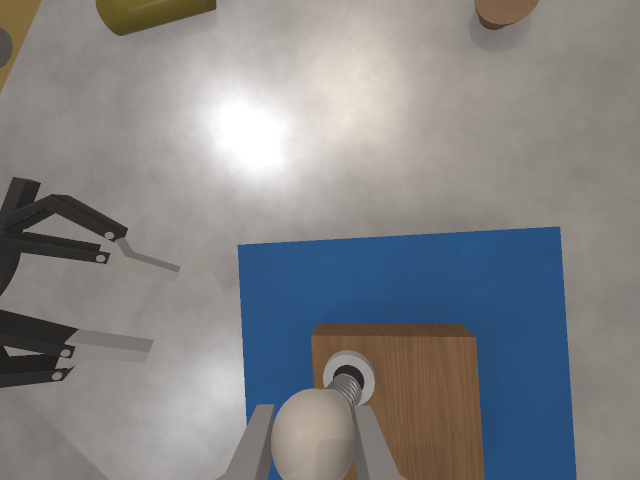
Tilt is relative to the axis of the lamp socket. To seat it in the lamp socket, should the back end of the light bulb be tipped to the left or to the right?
right

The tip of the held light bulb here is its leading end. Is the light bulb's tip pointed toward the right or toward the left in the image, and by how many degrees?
Toward the right, 16°

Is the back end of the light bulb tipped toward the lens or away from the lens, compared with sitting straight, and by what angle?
Away from the lens, 3°

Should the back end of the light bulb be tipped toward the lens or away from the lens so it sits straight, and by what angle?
Toward the lens, 3°

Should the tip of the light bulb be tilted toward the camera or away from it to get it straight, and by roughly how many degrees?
Away from the camera, 3°
